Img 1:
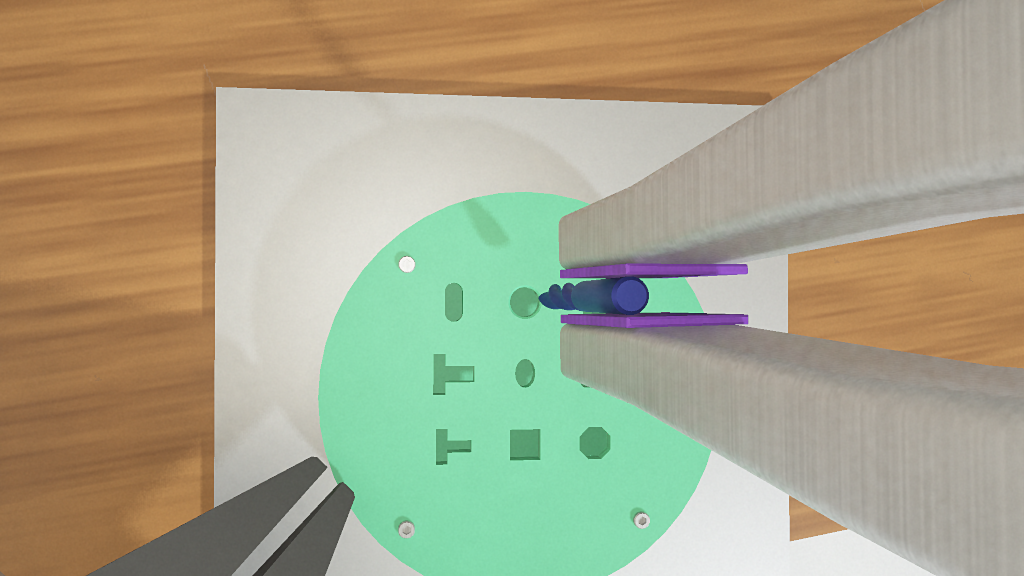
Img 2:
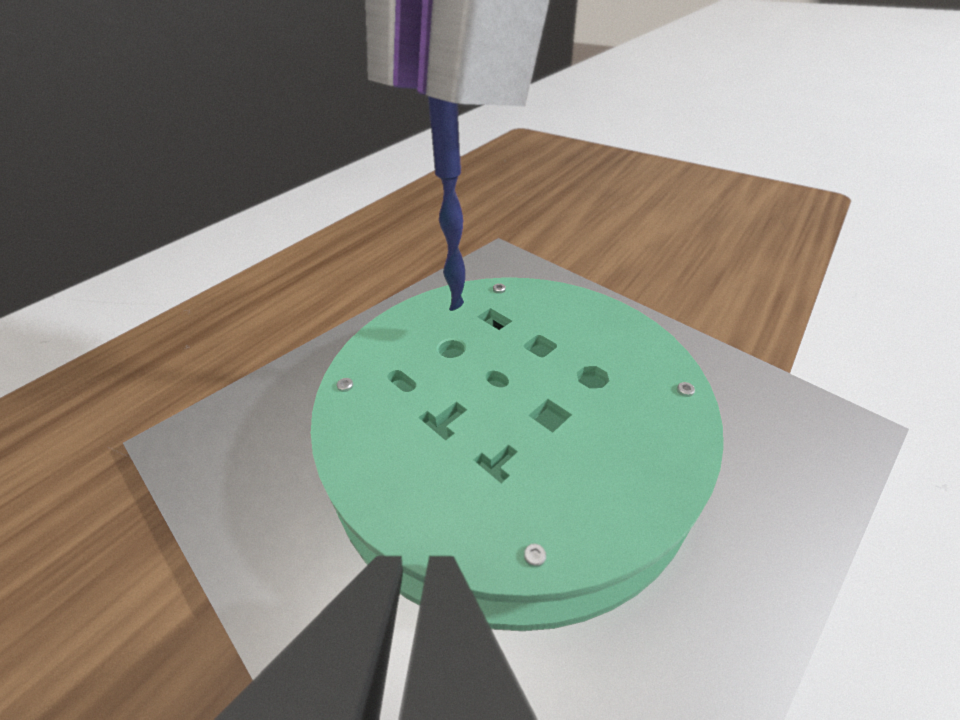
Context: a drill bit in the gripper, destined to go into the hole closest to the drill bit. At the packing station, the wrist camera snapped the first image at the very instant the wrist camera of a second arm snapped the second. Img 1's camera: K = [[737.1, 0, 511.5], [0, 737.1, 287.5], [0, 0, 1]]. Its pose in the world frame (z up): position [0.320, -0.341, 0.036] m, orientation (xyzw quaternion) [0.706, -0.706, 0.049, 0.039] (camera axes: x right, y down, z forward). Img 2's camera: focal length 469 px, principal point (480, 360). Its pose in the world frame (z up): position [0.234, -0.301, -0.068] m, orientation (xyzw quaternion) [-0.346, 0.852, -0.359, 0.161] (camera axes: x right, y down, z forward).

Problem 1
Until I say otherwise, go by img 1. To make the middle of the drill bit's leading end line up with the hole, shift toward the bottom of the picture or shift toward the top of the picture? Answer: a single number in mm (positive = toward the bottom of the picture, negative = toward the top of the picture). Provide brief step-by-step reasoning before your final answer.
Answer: Leading end at (550, 296), hole at (525, 302)
Gap along the axis ≈ 13.3 mm
Pushed straight in, it lands at (541, 296)
Its miss has a component of 5.2 px toward the top of the picture
Scale that way ≈ 3.58 px/mm
Offset = 5.2 / 3.58 = 1.5 mm
Answer: 1.5
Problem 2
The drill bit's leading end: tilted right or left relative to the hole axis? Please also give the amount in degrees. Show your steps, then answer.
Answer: Leading end at (550, 296)
50 mm back along its center line: (598, 296)
If it were straight, that would be at (595, 296)
The difference has a component of 2.8 px right
At about 5.03 px/mm, that's 2.8 / 5.03 = 0.6 mm
Its tail end leans asin(0.6 / 50) = 1° that way, so its leading end points left
Answer: left, 1°
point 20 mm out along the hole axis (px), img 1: (536, 302)
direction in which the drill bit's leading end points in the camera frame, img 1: [-0.14, 0.01, 0.99]
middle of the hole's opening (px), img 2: (451, 347)
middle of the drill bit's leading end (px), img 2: (456, 305)
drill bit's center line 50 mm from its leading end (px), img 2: (445, 129)
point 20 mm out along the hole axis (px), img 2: (446, 296)
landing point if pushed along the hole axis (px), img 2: (459, 338)
